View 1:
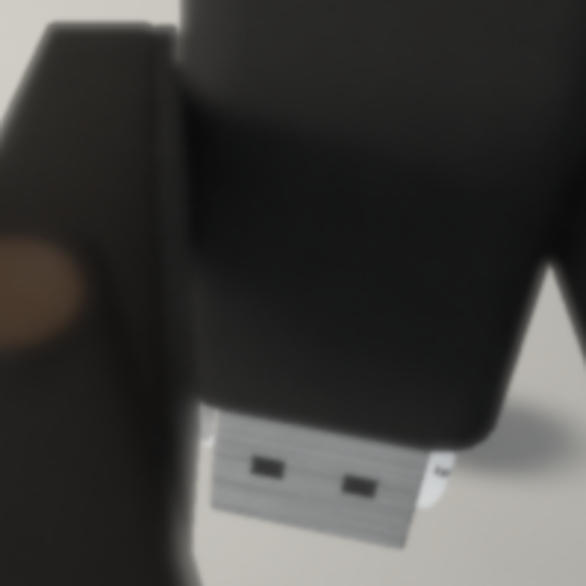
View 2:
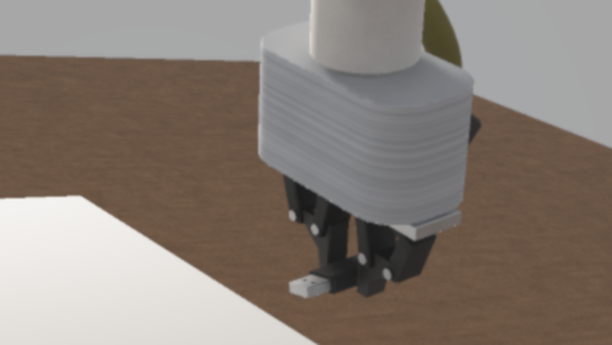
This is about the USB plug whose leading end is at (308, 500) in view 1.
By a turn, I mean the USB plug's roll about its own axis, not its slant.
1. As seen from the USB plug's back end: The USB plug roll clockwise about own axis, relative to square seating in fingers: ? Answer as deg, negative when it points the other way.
+14
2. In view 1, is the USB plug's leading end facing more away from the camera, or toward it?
Away
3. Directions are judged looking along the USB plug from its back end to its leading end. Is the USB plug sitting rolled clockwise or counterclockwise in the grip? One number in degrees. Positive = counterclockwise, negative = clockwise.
-14
